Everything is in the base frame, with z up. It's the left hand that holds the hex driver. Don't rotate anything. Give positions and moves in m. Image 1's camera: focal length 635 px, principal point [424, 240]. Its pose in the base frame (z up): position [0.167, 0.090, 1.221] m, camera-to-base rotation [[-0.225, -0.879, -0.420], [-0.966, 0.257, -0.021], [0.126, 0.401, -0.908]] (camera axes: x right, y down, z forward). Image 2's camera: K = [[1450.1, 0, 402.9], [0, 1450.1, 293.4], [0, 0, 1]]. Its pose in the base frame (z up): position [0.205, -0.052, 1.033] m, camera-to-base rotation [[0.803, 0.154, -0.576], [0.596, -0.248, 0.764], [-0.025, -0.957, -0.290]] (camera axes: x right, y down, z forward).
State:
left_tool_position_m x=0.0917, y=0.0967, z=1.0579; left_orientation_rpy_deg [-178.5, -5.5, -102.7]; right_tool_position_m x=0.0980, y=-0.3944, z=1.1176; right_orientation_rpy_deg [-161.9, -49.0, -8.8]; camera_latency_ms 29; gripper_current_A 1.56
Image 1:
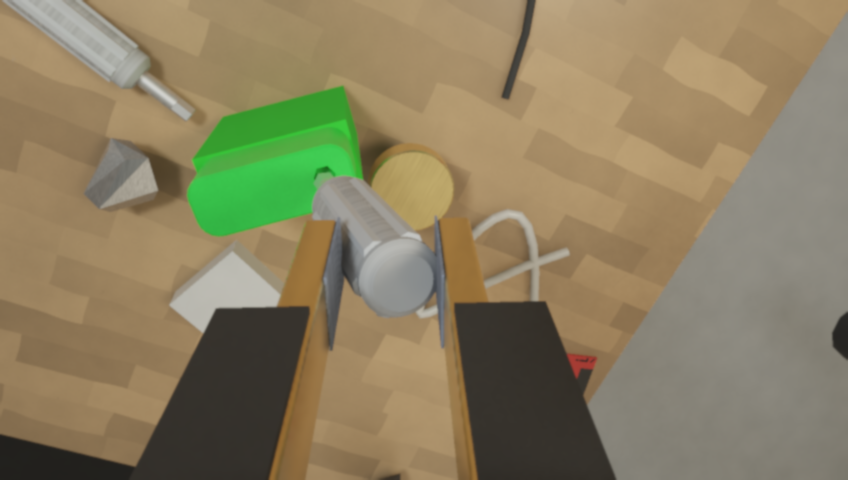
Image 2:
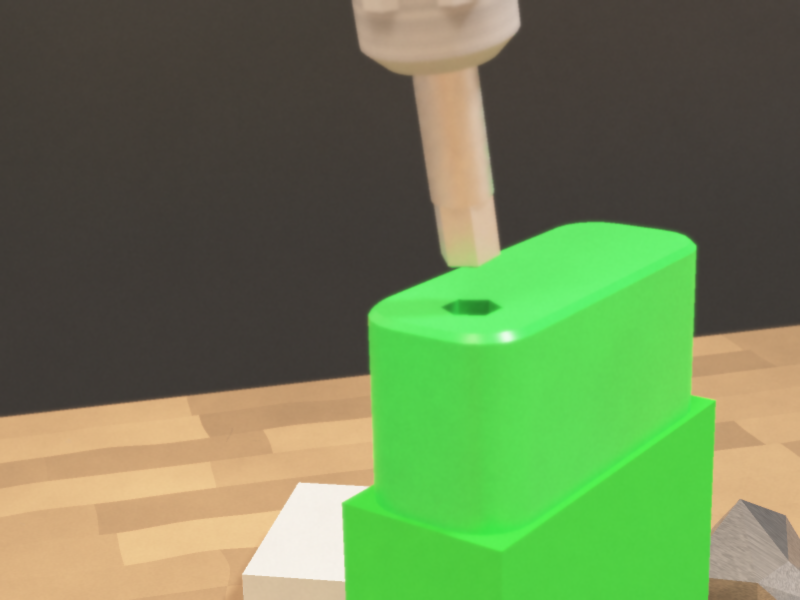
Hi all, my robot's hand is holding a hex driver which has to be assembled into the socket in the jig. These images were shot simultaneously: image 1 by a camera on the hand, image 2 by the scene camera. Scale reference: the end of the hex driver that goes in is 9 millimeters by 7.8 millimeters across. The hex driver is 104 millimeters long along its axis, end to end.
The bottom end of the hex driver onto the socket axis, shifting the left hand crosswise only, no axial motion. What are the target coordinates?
x=0.0917, y=0.0967, z=1.0579
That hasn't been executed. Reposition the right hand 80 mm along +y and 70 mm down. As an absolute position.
x=0.0980, y=-0.3144, z=1.0476
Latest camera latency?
29 ms
